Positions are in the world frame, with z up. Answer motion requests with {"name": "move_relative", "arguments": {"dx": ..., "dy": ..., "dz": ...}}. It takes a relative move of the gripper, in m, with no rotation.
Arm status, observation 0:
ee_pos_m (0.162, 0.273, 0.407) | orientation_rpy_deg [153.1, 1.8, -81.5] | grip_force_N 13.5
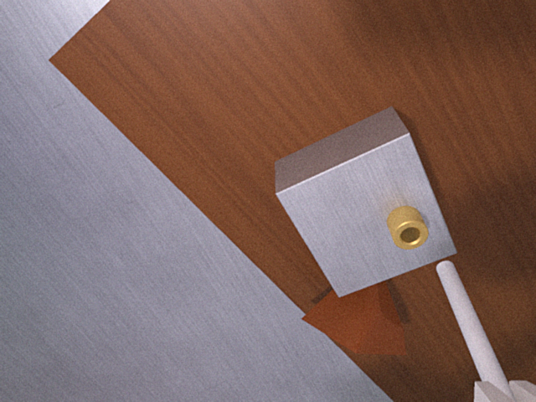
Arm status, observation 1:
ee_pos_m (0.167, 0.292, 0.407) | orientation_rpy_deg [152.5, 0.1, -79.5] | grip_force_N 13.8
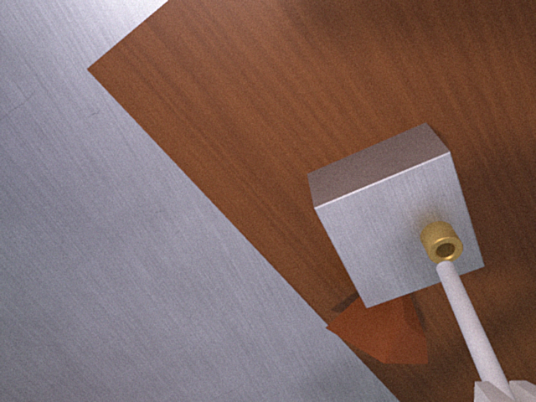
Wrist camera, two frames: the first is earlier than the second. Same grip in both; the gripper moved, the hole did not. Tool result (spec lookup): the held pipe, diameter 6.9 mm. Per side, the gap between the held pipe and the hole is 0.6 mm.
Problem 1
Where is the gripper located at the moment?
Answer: (0.167, 0.292, 0.407)

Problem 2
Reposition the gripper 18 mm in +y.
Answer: {"name": "move_relative", "arguments": {"dx": 0.000, "dy": 0.018, "dz": 0.000}}
